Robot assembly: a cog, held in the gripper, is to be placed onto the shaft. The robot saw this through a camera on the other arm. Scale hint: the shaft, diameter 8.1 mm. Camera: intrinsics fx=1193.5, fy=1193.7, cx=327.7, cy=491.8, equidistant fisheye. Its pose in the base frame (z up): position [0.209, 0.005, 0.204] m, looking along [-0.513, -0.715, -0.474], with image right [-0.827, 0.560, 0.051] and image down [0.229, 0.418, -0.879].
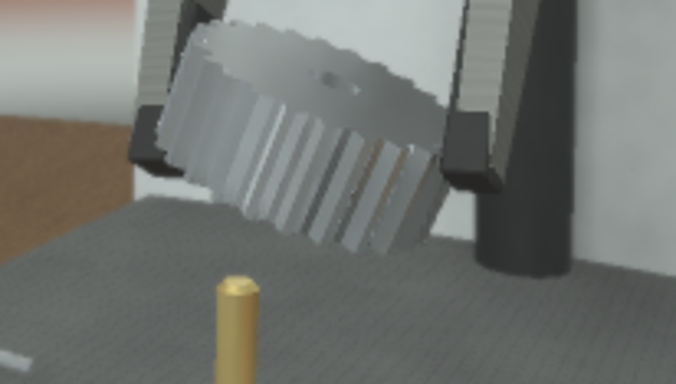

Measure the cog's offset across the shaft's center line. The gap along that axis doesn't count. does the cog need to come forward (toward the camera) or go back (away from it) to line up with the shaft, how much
forward, 7.3 mm

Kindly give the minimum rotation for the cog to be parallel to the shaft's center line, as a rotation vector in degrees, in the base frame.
[17, 11, 0]

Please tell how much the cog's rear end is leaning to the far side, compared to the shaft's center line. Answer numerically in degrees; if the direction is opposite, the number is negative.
-9

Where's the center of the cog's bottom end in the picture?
(294, 177)

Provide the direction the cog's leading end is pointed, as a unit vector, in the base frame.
[0.19, -0.29, -0.94]

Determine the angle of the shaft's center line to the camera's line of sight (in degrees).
72 degrees

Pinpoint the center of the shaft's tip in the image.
(238, 280)

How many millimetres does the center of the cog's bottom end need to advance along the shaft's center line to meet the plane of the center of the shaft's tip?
18.7 mm

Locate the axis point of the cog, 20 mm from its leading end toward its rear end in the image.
(333, 84)

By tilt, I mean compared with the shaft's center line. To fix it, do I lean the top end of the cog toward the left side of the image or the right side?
Left side

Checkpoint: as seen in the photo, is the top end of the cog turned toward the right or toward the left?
right

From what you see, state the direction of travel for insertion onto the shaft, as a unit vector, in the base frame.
[0.00, 0.00, -1.00]

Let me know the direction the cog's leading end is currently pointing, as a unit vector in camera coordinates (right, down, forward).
[-0.37, 0.75, 0.55]

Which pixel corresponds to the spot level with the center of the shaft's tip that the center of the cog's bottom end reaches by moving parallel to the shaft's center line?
(290, 270)

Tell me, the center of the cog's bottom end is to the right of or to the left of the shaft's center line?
right

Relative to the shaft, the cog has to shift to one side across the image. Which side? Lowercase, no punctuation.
left

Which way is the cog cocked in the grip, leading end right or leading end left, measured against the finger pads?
left
